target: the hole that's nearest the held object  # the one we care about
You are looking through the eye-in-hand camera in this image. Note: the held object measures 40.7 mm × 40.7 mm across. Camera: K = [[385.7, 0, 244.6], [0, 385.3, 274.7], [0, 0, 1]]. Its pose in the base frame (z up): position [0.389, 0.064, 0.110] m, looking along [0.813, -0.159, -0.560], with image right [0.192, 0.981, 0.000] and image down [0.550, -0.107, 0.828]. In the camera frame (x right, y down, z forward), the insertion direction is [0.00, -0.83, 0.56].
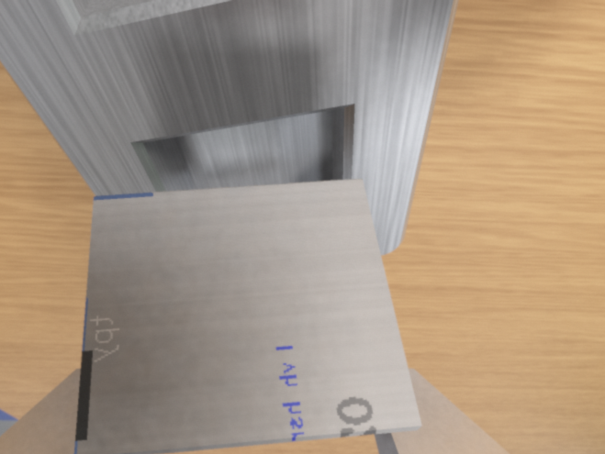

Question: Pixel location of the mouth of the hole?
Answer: (256, 204)
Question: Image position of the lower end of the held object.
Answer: (232, 245)
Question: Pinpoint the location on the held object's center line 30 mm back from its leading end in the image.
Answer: (245, 402)
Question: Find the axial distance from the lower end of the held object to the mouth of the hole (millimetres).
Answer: 18.8 mm
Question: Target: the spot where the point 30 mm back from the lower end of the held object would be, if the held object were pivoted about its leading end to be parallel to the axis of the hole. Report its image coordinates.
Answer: (229, 395)
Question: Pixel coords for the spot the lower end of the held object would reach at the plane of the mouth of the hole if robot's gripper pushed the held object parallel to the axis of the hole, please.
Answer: (234, 180)
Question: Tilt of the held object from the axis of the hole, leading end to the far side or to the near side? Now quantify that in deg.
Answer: Near side, 12°
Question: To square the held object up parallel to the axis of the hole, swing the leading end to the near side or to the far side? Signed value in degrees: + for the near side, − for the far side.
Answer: -12
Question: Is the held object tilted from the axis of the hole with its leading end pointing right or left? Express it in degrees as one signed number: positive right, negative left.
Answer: -5
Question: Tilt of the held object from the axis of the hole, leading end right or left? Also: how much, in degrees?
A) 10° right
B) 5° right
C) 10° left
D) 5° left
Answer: D
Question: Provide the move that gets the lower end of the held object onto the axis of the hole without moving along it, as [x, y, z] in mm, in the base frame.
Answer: [8.3, 3.8, 0.0]
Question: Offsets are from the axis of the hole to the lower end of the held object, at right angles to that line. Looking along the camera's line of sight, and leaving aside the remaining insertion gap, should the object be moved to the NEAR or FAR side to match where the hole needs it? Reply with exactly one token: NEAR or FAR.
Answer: FAR
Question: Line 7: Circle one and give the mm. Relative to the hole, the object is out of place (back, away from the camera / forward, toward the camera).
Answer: Forward, toward the camera, 7.4 mm
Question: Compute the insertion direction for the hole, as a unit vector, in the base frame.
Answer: [0.00, 0.00, -1.00]
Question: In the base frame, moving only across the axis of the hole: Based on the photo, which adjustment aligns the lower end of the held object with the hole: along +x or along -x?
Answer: +x
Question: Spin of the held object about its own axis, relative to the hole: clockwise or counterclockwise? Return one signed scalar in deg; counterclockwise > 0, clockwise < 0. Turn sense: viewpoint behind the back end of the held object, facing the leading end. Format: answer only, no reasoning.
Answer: -11
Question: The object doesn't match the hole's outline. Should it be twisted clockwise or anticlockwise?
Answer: anticlockwise
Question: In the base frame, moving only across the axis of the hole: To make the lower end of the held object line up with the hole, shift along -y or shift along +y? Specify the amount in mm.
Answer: +y, 3.8 mm
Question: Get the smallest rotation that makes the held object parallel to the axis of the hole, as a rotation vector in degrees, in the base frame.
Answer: [3, -12, 0]
